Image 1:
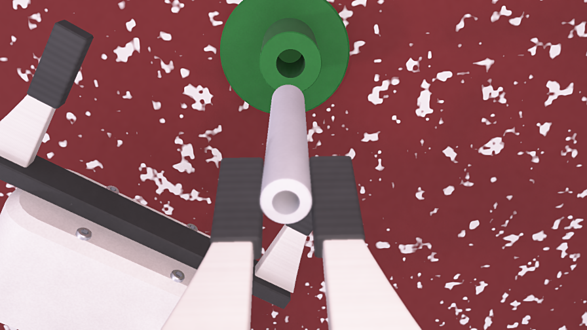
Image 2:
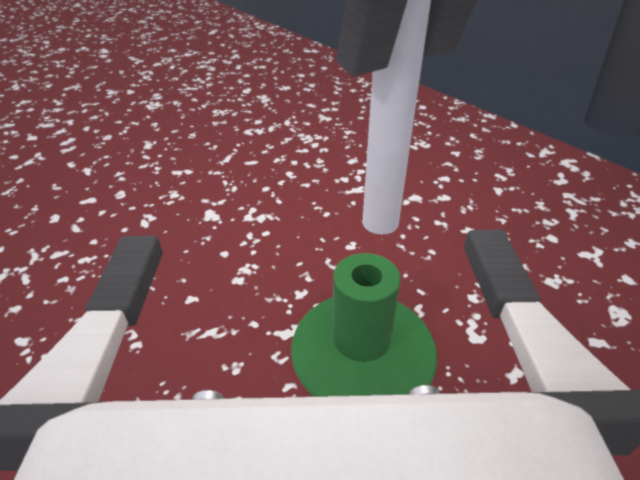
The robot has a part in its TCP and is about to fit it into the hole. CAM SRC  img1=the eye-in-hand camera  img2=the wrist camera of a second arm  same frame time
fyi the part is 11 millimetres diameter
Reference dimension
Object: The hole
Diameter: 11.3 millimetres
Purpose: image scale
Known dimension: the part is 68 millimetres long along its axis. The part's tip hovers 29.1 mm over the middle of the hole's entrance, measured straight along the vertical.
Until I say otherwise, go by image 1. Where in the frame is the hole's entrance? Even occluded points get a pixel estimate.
(290, 63)
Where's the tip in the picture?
(288, 100)
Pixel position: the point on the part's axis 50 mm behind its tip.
(286, 165)
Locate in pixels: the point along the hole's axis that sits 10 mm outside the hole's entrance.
(291, 69)
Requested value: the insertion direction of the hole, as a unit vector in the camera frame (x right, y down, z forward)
[-0.02, -0.41, 0.91]
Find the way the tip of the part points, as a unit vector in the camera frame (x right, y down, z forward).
[0.00, -0.44, 0.90]
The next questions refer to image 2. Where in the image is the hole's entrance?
(366, 275)
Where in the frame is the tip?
(380, 222)
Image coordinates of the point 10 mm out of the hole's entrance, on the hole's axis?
(368, 255)
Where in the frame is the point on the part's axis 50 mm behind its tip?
(398, 56)
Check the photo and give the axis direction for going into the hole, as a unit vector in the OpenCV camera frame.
[0.01, 0.75, 0.66]
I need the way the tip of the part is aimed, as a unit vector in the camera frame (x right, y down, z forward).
[0.02, 0.73, 0.68]
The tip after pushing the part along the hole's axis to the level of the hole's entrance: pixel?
(374, 286)
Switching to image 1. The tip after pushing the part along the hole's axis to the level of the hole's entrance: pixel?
(287, 78)
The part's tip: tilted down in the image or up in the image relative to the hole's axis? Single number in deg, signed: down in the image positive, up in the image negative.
-1
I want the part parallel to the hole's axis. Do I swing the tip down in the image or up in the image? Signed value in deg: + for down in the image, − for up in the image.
1
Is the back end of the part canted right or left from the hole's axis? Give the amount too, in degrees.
left, 1 degree
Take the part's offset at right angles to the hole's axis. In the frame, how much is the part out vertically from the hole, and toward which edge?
5.9 mm, toward the bottom edge
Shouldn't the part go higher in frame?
Yes
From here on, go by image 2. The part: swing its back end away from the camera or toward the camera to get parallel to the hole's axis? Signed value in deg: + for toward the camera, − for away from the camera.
-2
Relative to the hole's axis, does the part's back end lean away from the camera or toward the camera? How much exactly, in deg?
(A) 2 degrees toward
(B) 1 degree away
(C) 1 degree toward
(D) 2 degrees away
A
